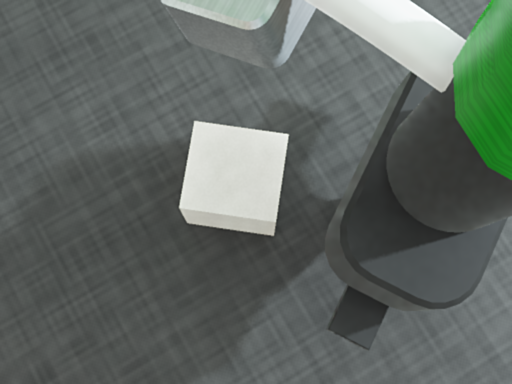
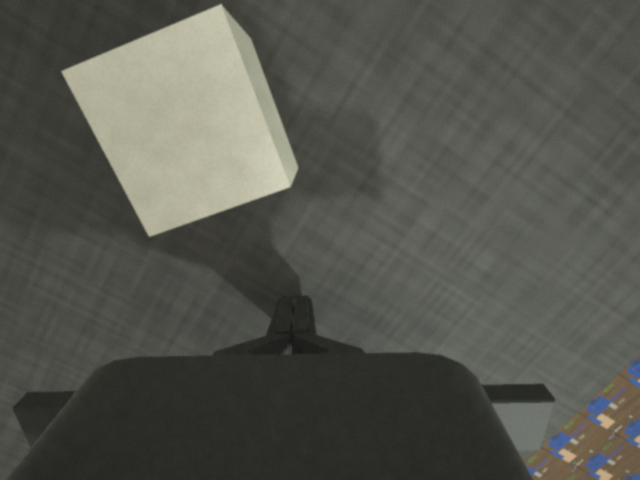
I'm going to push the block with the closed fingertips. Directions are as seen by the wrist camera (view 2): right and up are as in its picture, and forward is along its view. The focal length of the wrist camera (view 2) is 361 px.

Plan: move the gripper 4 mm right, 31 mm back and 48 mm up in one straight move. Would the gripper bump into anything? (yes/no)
yes

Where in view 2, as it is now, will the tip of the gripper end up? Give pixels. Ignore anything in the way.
[302, 172]

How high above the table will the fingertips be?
18 mm

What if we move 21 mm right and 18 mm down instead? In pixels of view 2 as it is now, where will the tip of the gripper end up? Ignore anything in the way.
[351, 365]

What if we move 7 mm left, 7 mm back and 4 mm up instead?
[275, 309]
